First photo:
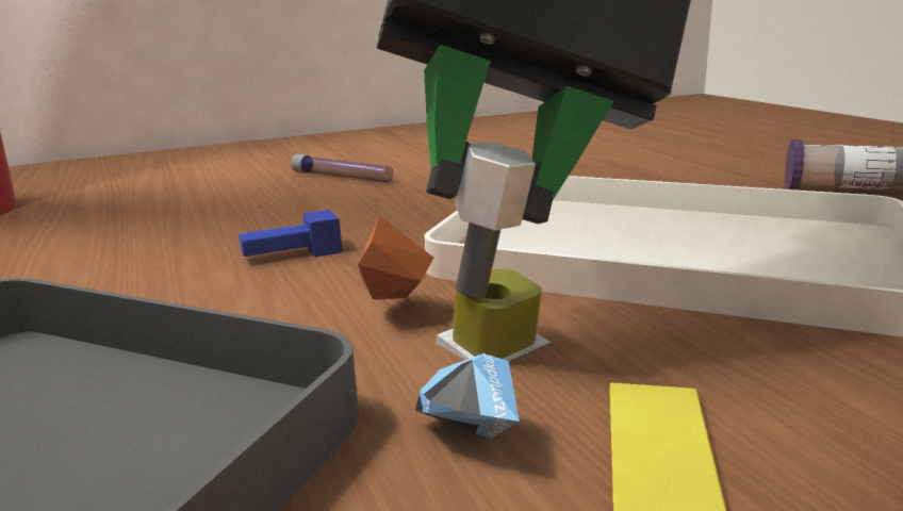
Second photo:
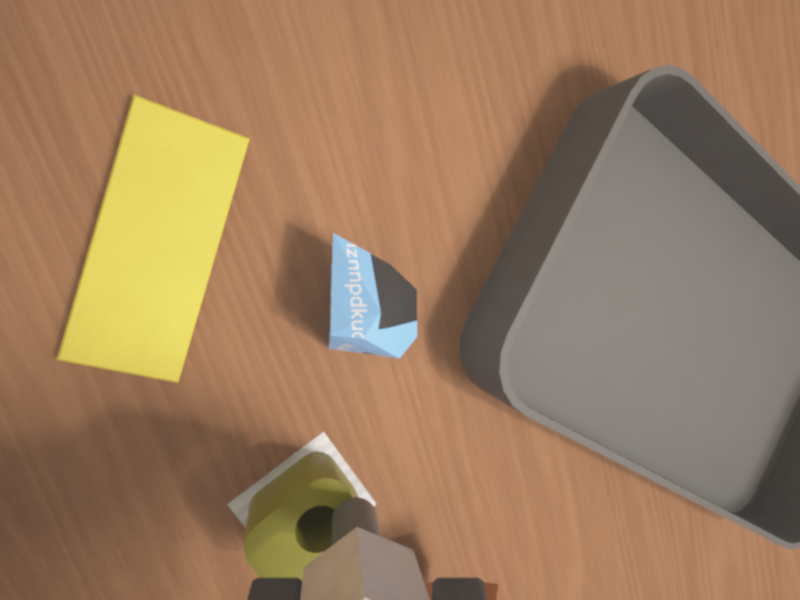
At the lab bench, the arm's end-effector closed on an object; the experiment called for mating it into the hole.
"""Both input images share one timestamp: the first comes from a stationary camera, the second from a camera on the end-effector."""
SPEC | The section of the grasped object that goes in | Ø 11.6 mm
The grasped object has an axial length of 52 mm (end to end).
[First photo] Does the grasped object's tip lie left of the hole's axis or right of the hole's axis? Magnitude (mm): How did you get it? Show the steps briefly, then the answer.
Tip at [471, 289], hole at [494, 291]
Gap along the axis ≈ 1.8 mm
Pushed straight in, it lands at [470, 293]
Its miss has a component of 22.9 px left
Scale that way ≈ 2.73 px/mm
Offset = 22.9 / 2.73 = 8.4 mm
Final answer: 8.4 mm left

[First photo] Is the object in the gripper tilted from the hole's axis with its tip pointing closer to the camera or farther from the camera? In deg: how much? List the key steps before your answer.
Tip at [471, 289]
50 mm back along its center line: [499, 160]
If it were straight, that would be at [481, 158]
The difference has a component of 0.9 px farther from the camera
At about 0.95 px/mm, that's 0.9 / 0.95 = 0.9 mm
Its rear end leans asin(0.9 / 50) = 1° that way, so its tip points closer to the camera
Final answer: 1° closer

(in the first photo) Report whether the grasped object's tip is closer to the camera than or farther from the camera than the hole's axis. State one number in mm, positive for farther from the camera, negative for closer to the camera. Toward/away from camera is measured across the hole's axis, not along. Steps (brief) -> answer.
The first photo: tip at [471, 289], hole at [494, 291]
The second photo: tip at [354, 519], hole at [319, 529]
Let g be the gap along the axis, d the offset away from the first photo's camera, and s the offset to the right in the first photo
s ≈ -8.4 mm
In the first photo it looks -0.2 mm out along the axis: 0.88 g + 0.48 d + 0.01 s = -0.2
In the second photo it looks 0.5 mm out along the axis: 0.43 g + 0.84 d - 0.31 s = 0.5
Solving: g = 1.7 mm, d = -3.4 mm
Final answer: -3.4

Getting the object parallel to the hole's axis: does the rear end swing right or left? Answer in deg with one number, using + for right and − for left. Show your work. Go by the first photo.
Tip at [471, 289]
50 mm back along its center line: [499, 160]
If it were straight, that would be at [481, 158]
The difference has a component of 18.0 px right
At about 3.0 px/mm, that's 18.0 / 3.0 = 6.0 mm
Its rear end leans asin(6.0 / 50) = 7° that way, so its tip points left
Final answer: -7

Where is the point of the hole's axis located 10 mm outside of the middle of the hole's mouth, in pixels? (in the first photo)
[496, 267]

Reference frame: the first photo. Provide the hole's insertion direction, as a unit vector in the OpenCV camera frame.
[-0.06, 0.89, 0.44]

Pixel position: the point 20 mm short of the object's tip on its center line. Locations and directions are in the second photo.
[359, 562]

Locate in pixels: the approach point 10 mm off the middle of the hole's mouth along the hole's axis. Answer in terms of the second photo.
[323, 548]

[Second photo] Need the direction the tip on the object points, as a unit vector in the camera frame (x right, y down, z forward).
[-0.14, 0.01, 0.99]

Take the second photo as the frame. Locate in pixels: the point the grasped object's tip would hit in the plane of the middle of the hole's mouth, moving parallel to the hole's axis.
[353, 516]

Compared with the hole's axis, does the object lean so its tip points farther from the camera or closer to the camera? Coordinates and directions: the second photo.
Farther

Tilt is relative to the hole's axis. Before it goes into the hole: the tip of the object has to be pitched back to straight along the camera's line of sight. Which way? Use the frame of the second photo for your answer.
Toward the lens
